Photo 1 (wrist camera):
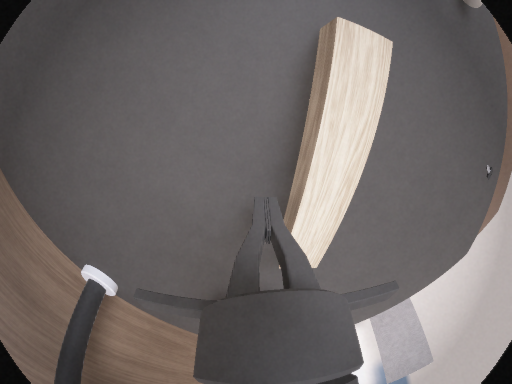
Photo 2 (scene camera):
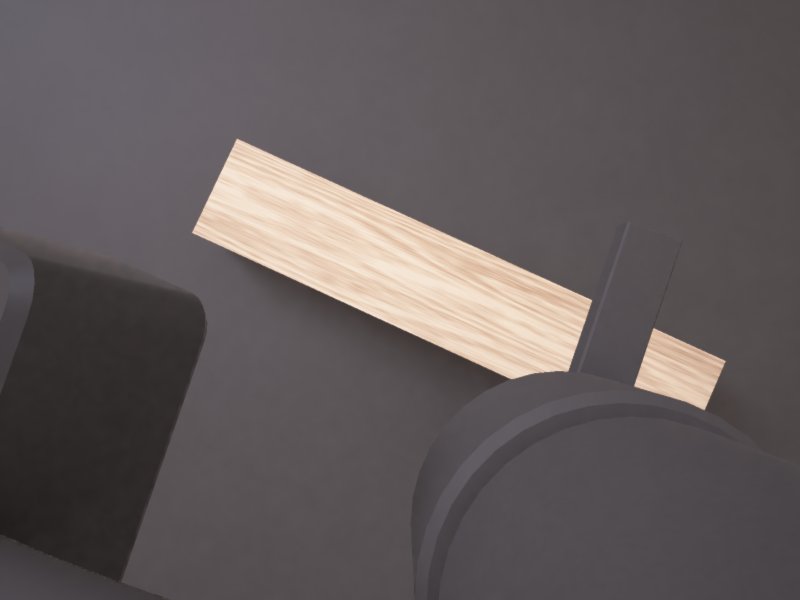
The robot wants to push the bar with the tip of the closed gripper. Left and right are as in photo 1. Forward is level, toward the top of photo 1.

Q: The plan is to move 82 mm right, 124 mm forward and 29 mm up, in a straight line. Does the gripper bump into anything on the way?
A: Yes.

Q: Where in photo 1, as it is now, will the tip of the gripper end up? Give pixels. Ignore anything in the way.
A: [418, 46]
